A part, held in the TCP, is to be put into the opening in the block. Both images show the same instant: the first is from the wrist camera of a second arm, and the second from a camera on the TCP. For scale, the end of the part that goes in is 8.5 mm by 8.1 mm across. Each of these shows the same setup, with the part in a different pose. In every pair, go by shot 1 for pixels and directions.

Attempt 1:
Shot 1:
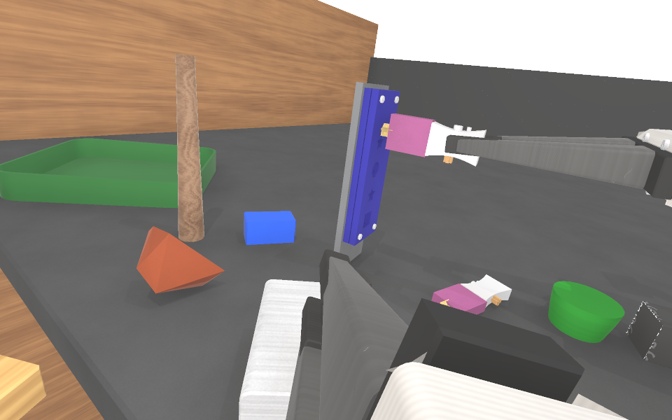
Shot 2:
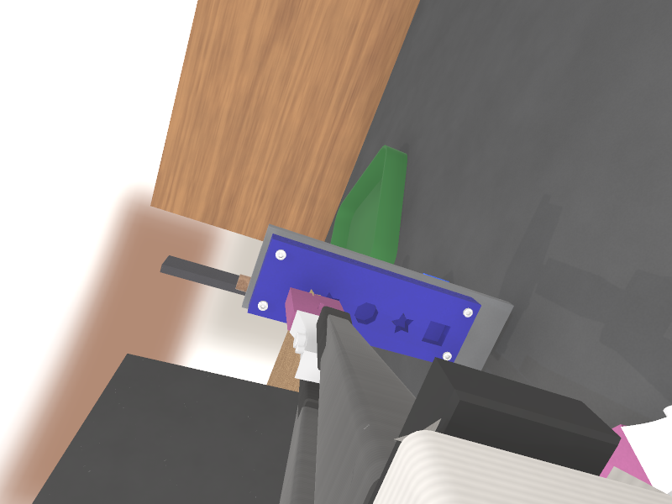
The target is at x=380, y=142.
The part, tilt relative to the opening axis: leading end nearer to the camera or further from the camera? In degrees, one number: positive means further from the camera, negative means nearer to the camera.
-3

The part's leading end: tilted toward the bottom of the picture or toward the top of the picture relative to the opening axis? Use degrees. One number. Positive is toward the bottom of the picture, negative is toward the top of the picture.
0

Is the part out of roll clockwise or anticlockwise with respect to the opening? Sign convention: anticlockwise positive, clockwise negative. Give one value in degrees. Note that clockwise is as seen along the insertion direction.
1

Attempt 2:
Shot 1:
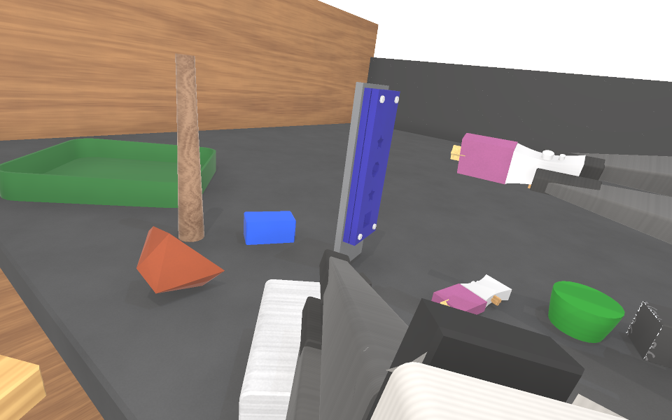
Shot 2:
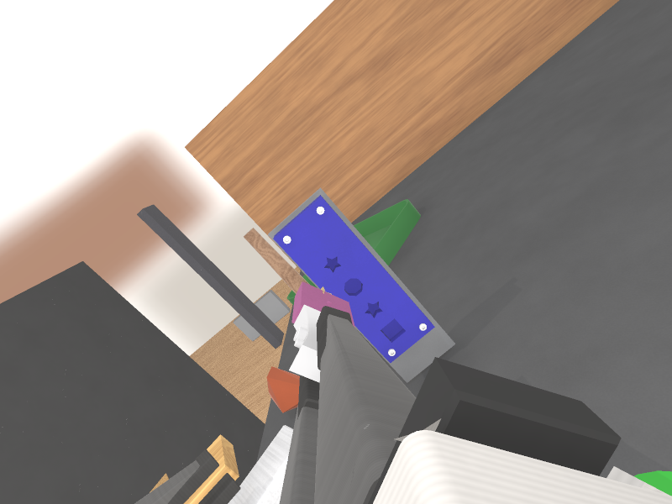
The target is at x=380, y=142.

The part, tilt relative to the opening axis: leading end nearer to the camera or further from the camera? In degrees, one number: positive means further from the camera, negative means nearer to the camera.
2

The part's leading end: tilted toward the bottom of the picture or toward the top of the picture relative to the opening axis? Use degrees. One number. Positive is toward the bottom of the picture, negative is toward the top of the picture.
0

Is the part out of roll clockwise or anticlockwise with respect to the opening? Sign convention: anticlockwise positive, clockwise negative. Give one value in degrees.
23

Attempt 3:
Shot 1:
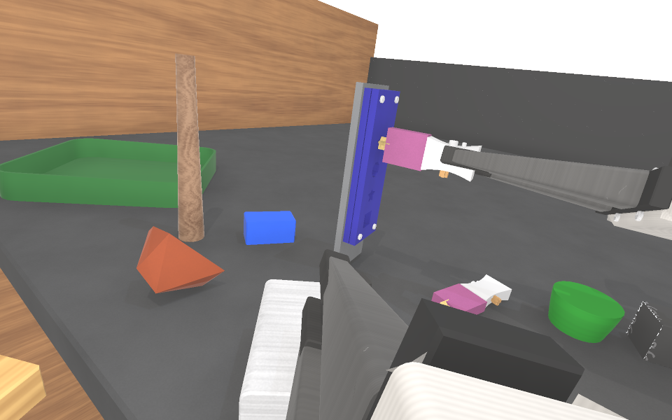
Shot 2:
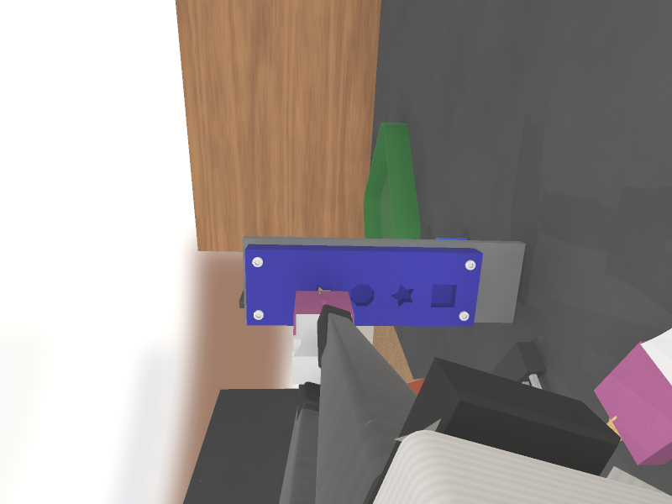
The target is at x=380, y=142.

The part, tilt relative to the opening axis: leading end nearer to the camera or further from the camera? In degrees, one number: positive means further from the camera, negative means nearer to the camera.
0

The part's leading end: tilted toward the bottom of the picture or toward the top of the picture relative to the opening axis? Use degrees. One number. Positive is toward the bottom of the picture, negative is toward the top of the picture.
0

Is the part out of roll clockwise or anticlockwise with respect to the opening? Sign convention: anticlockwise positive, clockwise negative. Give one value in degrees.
0

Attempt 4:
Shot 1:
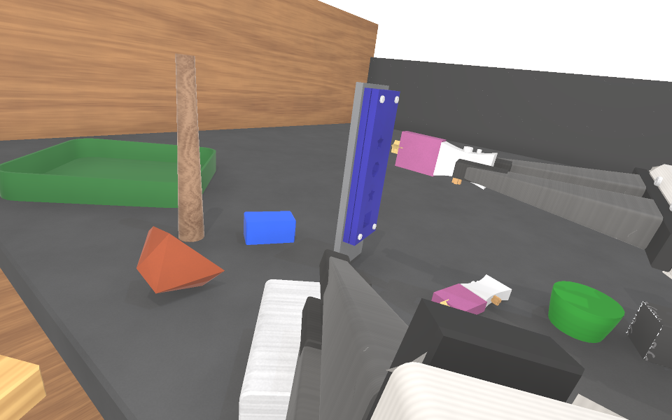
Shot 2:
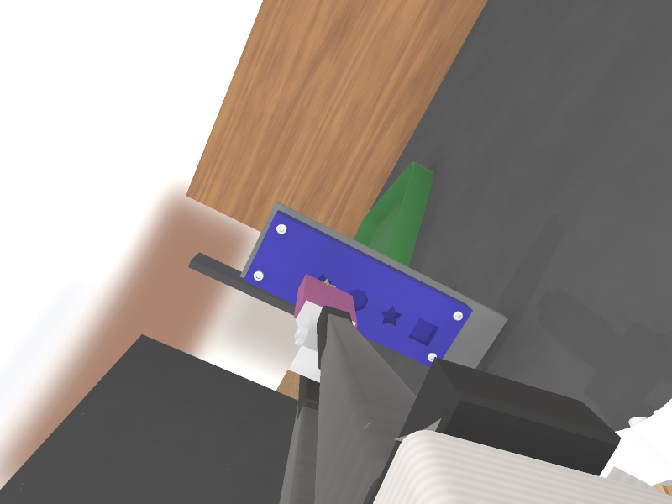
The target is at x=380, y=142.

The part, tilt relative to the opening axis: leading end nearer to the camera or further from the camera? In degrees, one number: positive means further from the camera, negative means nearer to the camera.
4

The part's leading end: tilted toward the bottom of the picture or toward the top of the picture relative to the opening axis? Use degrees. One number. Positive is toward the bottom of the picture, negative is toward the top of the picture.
-2

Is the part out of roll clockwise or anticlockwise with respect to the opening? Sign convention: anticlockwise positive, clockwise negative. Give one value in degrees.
0
